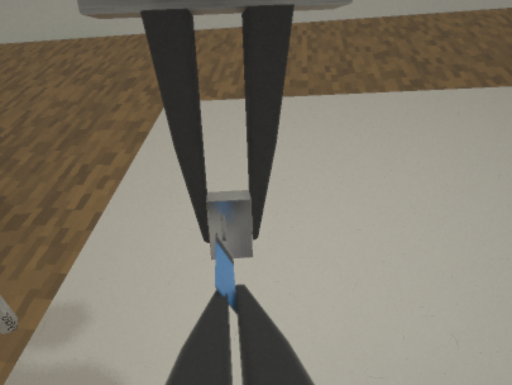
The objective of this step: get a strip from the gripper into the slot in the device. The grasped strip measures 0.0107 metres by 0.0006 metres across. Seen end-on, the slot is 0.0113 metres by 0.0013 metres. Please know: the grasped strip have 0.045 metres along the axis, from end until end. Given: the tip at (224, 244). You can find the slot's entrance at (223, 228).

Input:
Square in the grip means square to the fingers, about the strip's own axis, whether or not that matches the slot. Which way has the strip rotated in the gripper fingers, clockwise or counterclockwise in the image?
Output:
Counterclockwise
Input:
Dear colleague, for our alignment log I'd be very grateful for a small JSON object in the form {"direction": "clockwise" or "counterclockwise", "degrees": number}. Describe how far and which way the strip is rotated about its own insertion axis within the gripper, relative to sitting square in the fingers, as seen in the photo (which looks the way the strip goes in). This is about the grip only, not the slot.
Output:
{"direction": "counterclockwise", "degrees": 30.5}
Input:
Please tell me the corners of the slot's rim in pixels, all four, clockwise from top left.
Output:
(221, 215), (224, 214), (226, 241), (222, 241)
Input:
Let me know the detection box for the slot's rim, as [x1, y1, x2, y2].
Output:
[221, 214, 226, 241]
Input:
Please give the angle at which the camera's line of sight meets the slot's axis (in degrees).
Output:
18.2 degrees
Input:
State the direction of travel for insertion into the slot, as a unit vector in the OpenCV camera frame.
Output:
[-0.05, -0.44, 0.89]
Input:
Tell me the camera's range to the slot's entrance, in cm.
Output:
16.4 cm
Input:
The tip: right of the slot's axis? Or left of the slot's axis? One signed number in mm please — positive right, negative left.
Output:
0.1
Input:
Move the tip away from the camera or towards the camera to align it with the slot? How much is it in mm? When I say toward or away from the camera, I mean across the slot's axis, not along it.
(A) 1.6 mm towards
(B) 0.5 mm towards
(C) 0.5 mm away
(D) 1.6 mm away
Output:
A
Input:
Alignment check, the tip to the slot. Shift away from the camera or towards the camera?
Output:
towards
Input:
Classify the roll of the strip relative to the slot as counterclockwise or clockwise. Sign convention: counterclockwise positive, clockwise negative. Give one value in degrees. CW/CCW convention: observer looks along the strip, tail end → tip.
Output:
30.5
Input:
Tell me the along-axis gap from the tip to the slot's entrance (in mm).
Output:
14.3 mm
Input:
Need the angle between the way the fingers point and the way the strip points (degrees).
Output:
0.7 degrees
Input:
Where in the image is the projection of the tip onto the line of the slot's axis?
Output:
(224, 240)
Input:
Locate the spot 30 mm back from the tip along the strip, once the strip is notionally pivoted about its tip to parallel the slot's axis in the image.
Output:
(225, 278)
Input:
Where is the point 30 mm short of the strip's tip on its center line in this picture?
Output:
(225, 278)
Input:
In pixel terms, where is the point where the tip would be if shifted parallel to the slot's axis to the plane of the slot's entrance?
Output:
(224, 232)
